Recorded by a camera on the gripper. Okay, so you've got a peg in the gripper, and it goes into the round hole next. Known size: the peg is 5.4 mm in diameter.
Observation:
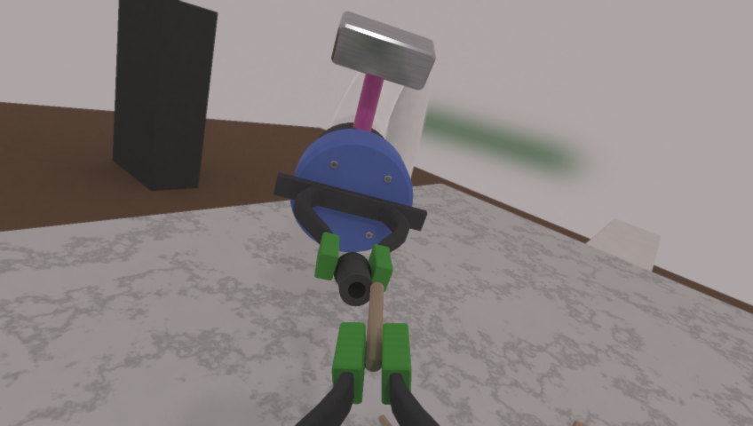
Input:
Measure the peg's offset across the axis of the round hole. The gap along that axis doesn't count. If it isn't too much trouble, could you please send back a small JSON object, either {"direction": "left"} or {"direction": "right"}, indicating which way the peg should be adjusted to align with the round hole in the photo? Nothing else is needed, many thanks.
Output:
{"direction": "left"}

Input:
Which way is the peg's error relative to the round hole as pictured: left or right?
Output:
Right

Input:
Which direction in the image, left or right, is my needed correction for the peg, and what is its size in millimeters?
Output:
Left, 8 mm

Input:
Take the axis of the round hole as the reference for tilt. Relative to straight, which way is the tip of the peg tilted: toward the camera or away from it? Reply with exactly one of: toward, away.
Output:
toward

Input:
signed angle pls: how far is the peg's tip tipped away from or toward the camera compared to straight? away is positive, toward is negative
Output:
-8°

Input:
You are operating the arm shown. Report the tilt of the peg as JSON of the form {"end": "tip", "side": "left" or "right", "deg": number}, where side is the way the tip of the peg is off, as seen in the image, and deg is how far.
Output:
{"end": "tip", "side": "right", "deg": 12}

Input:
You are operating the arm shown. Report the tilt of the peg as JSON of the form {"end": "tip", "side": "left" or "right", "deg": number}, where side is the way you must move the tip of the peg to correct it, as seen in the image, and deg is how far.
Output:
{"end": "tip", "side": "left", "deg": 12}

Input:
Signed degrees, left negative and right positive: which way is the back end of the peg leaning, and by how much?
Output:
-12°
